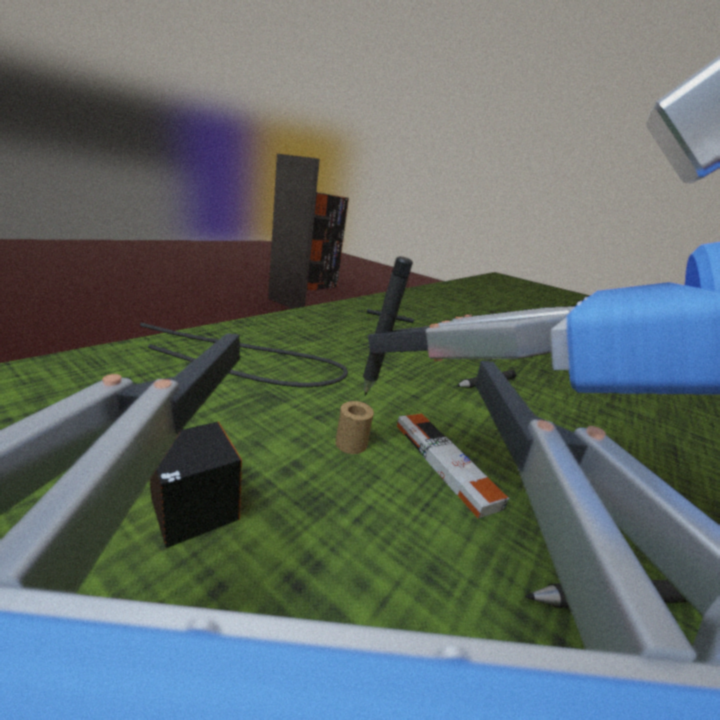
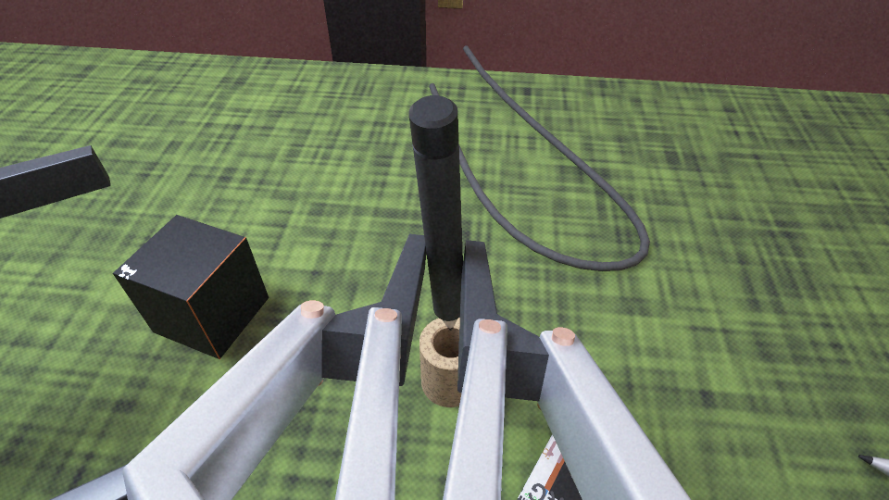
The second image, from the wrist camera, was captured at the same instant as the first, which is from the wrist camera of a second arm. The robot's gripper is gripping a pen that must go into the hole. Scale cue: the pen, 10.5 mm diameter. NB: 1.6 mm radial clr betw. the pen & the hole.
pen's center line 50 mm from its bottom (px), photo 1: (383, 333)
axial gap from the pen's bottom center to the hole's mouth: 14 mm
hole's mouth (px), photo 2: (450, 341)
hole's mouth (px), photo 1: (357, 409)
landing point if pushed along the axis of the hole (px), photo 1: (361, 412)
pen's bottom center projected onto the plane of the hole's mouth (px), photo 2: (450, 350)
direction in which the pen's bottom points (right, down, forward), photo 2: [0.05, 0.59, 0.81]
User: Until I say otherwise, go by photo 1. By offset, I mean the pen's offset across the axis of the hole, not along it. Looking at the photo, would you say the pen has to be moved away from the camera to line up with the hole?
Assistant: Yes
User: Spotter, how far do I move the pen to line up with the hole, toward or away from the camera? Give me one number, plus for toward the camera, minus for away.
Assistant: -2 mm
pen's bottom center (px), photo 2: (450, 329)
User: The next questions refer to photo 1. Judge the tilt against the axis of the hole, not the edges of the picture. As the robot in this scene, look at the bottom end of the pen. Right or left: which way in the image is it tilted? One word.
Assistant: left
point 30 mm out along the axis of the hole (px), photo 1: (364, 373)
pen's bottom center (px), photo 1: (365, 395)
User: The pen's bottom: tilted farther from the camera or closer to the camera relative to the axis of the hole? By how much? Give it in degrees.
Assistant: farther, 6°
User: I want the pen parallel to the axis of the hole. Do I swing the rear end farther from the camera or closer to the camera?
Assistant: farther
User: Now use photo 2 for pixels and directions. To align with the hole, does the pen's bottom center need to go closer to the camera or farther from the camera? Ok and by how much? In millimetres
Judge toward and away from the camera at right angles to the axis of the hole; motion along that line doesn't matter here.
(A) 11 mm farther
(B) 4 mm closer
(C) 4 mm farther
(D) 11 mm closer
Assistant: C
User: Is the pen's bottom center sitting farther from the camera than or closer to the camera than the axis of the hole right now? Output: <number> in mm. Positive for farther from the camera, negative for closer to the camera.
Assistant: -4
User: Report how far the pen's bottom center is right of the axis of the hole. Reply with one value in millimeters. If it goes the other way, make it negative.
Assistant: 0
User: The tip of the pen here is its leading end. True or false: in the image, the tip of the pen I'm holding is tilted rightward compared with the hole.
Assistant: True
